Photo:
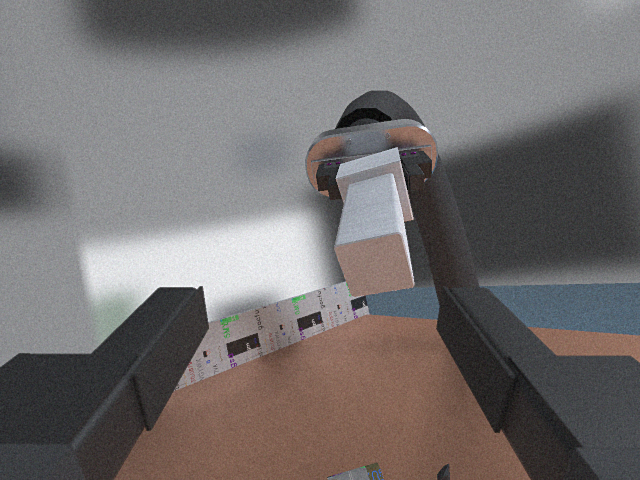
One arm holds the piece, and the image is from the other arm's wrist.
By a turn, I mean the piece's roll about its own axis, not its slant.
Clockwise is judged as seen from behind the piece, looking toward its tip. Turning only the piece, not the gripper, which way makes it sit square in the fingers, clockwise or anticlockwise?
anticlockwise
